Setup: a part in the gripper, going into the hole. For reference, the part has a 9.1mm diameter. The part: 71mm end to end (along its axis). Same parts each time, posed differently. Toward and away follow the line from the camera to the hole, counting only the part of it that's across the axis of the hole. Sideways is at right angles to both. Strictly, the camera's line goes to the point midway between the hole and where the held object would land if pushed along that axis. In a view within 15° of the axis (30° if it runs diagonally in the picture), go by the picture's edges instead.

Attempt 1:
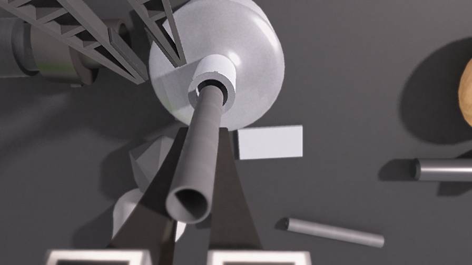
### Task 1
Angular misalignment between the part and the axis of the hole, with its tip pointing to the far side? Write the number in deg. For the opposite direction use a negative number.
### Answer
0
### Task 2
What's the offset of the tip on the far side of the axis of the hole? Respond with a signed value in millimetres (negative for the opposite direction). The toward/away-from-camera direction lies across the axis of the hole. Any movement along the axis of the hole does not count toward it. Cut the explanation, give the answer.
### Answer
0
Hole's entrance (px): (211, 94)
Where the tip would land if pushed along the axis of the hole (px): (211, 94)
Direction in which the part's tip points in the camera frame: [0.01, -0.39, 0.92]

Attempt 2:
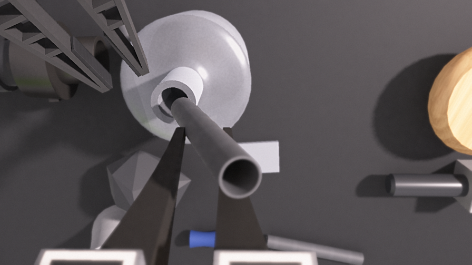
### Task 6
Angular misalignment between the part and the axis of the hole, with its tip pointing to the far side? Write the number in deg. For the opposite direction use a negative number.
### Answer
+12
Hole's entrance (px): (173, 102)
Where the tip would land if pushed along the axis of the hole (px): (185, 103)
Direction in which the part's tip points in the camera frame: [-0.29, -0.25, 0.93]

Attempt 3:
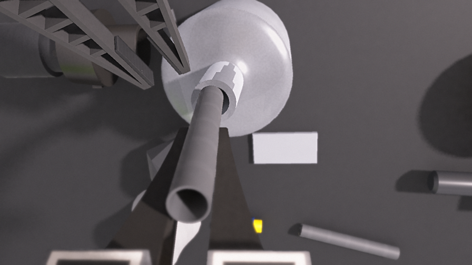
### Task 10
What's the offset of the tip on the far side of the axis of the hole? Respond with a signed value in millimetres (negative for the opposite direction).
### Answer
-3
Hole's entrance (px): (213, 101)
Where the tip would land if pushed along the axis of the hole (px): (213, 92)
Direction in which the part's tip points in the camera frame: [0.01, -0.39, 0.92]

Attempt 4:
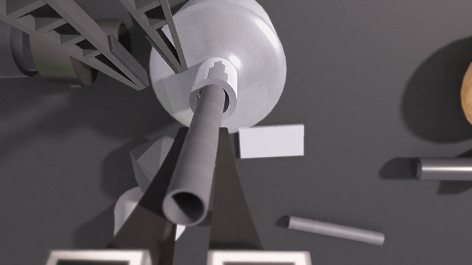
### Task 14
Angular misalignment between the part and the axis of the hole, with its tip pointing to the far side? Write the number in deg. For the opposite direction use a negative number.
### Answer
0
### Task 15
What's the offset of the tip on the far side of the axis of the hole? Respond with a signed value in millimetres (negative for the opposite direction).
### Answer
-2
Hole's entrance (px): (213, 101)
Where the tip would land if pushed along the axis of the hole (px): (213, 95)
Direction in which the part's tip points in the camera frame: [0.03, -0.41, 0.91]

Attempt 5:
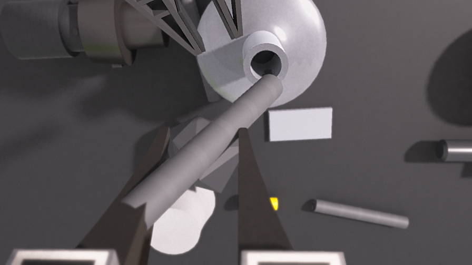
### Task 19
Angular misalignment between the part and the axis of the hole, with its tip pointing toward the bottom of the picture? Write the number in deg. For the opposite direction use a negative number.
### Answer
-11
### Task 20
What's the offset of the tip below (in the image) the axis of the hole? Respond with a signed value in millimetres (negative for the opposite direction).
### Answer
+3
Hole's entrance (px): (265, 65)
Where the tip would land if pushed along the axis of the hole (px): (267, 72)
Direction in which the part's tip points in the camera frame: [0.50, -0.50, 0.70]

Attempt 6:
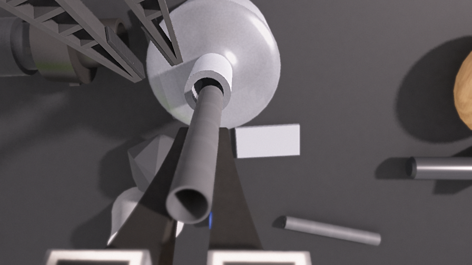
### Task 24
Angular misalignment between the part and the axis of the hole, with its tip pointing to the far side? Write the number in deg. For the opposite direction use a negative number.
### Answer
0
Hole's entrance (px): (207, 93)
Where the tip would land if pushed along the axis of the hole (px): (211, 93)
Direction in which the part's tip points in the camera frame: [0.00, -0.39, 0.92]

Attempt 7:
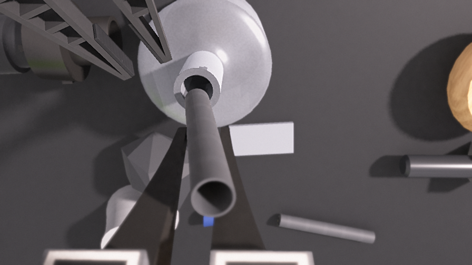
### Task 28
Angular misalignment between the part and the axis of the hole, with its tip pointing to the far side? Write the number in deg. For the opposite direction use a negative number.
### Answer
+5
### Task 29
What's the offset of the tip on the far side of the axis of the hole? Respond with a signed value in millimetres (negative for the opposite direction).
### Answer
+2
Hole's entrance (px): (196, 90)
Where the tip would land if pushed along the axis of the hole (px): (198, 95)
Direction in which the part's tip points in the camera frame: [-0.14, -0.35, 0.93]
